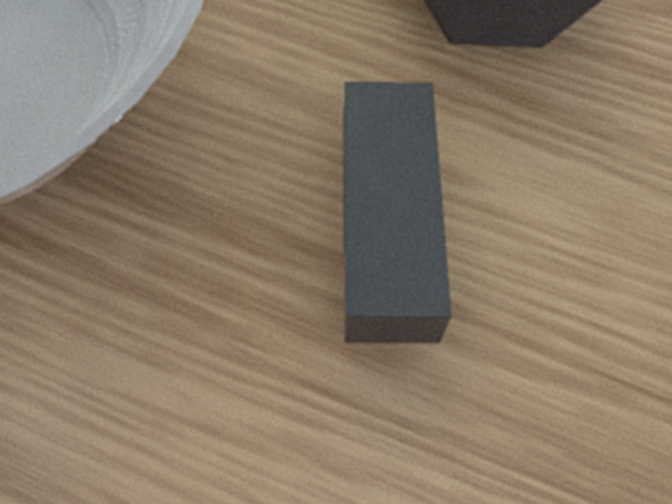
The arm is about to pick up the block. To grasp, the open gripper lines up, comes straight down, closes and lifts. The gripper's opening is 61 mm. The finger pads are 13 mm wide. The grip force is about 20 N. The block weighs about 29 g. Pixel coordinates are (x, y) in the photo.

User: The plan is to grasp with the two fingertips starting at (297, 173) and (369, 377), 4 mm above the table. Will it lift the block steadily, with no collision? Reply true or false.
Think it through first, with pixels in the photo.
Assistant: Way in: clear.
The fingers overlap it by 15 mm from their tips.
They only catch its edge, so the first finger pushes it aside.
Answer: false
